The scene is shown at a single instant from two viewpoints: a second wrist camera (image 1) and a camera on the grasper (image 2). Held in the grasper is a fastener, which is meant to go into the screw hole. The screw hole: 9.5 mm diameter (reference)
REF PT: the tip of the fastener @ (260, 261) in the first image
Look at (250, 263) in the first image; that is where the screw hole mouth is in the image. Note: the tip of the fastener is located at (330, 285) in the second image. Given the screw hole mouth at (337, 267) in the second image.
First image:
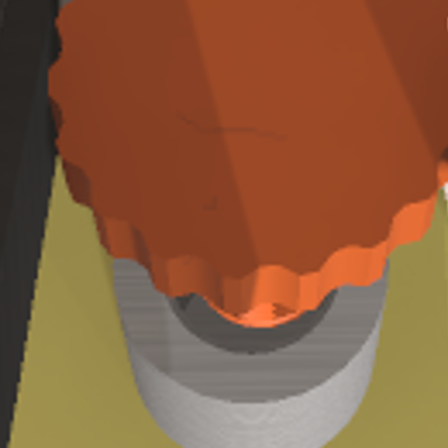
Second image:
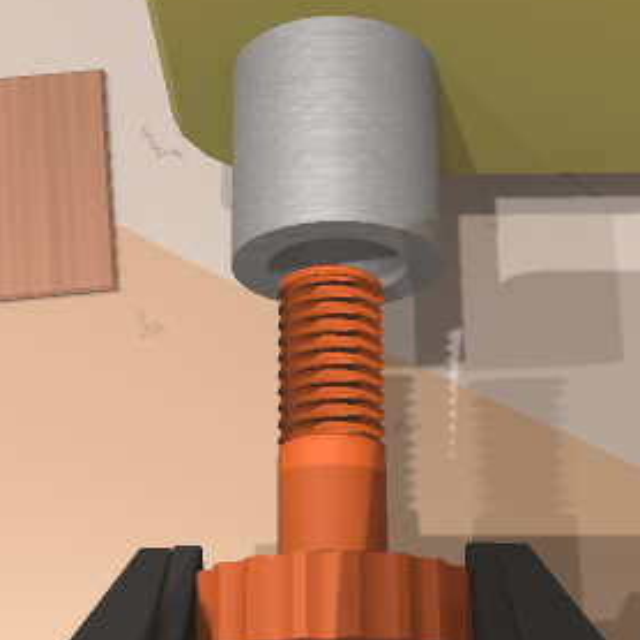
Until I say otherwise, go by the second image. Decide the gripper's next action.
Move the fastener 0.5 mm right. Then guide it straight in.
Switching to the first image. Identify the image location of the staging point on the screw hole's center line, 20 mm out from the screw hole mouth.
(248, 137)
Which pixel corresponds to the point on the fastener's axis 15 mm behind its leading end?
(259, 169)
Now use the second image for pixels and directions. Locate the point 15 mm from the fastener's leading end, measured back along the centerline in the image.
(332, 478)
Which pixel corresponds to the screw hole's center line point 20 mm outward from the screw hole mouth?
(340, 526)
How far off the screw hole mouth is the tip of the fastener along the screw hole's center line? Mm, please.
1.6 mm
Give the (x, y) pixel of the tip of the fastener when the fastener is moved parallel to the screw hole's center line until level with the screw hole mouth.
(329, 265)
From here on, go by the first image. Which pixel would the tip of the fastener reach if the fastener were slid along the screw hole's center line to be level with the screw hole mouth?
(260, 269)
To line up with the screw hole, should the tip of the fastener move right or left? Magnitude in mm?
Left, 0.5 mm
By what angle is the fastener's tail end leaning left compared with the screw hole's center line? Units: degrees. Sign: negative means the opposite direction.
0
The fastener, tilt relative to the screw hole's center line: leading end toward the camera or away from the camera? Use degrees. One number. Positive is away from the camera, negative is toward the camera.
0
